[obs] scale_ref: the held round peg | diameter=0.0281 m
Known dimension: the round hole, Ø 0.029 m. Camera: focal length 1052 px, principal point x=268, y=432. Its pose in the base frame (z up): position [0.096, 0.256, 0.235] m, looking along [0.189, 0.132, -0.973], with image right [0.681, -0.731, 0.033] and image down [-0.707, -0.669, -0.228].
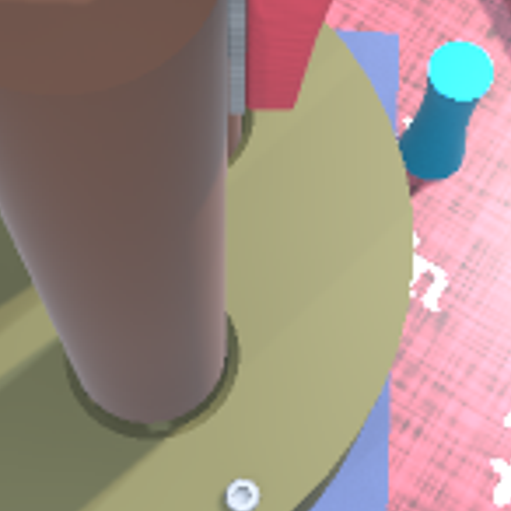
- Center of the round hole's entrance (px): x=152, y=354
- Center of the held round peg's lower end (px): x=149, y=349
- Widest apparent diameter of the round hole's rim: 154 px
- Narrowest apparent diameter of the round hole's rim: 145 px
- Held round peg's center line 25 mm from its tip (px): x=139, y=301
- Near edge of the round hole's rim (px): x=170, y=426
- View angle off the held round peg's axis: 18°
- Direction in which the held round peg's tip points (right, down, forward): [-0.04, 0.23, 0.97]
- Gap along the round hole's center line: 4.1 mm
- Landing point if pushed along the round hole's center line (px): x=151, y=356
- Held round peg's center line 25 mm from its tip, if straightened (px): x=137, y=302
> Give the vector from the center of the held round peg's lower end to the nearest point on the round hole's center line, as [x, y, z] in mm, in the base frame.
[0.4, 0.1, 0.0]
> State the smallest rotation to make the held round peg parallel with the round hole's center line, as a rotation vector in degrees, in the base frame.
[0, 0, 0]
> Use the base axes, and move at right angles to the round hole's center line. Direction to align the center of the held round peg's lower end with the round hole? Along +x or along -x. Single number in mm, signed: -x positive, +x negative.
-0.4
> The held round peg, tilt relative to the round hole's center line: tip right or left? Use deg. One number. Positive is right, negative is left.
-1
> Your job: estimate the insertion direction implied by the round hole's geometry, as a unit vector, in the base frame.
[0.00, 0.00, -1.00]
